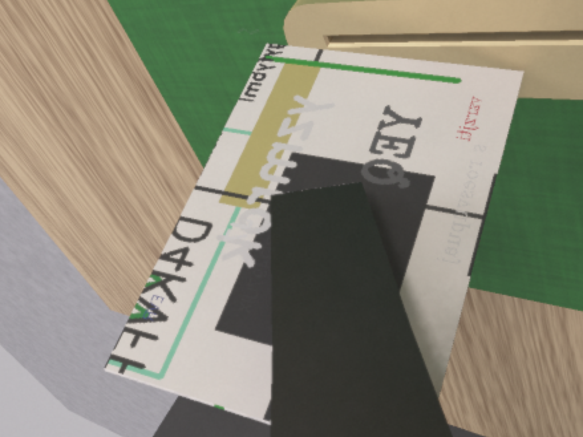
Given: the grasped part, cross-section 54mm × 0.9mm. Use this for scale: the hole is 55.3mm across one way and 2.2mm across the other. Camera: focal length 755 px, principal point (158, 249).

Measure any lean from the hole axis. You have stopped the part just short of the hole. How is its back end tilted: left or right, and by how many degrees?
Right, 8.2°
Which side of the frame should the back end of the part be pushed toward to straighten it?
Left
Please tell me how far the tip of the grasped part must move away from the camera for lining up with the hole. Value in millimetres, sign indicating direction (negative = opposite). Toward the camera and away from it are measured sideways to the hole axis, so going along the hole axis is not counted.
-7.5
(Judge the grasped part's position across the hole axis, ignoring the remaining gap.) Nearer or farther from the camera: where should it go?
nearer
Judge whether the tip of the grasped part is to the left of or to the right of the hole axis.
left
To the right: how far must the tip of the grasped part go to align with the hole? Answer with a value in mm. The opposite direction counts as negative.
8.1
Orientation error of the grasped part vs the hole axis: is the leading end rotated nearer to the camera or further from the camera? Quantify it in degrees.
further, 4.2 degrees
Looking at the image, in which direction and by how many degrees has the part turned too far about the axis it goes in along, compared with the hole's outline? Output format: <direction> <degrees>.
clockwise 15.8
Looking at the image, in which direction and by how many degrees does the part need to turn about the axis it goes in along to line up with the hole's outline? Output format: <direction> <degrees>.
counterclockwise 15.8
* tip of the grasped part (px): (386, 57)
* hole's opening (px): (444, 39)
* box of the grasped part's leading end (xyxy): [272, 43, 516, 73]
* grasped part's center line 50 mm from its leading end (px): (315, 241)
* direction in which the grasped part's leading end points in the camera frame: [0.40, -0.79, 0.46]
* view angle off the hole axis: 44.3 degrees
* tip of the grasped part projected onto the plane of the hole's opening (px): (395, 43)
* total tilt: 9.2 degrees
